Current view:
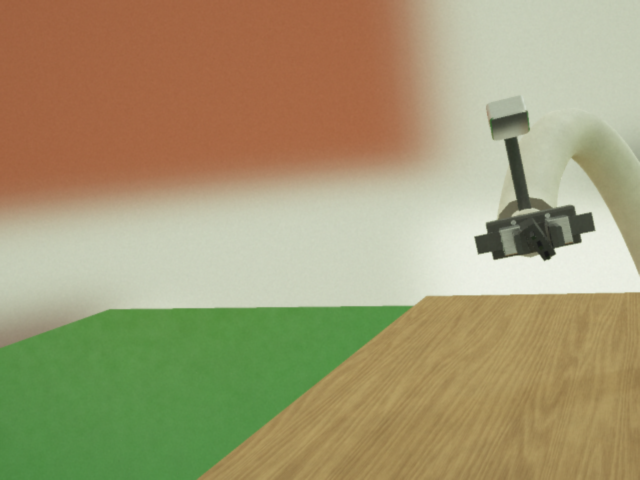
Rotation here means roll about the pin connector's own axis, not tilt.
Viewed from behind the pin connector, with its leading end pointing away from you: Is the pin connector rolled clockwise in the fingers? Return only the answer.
Yes

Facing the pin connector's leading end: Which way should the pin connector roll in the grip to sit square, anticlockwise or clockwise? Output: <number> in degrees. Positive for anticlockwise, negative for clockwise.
-23
